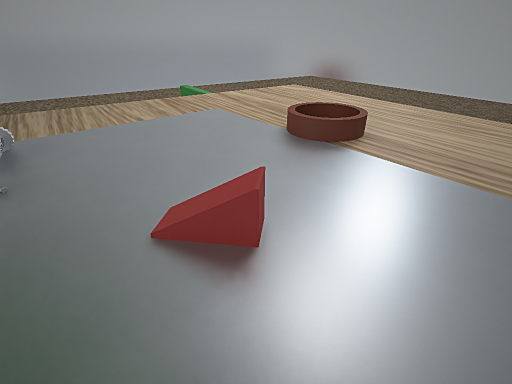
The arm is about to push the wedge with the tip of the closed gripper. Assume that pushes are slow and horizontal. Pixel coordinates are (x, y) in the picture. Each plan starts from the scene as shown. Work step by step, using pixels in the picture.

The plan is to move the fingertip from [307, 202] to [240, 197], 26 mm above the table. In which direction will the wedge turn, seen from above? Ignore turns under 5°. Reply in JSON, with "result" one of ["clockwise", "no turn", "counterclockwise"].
Center of mass: [223, 211]
Looking along the push, its line passes 7 mm left of the center of mass.
Pushing on the left turns it clockwise.
Answer: {"result": "clockwise"}

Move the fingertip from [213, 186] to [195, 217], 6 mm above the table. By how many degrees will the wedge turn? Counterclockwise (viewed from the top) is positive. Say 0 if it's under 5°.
Center of mass: [223, 211]
Looking along the push, its line passes 18 mm right of the center of mass.
Pushing on the right turns it counterclockwise.
Answer: 42
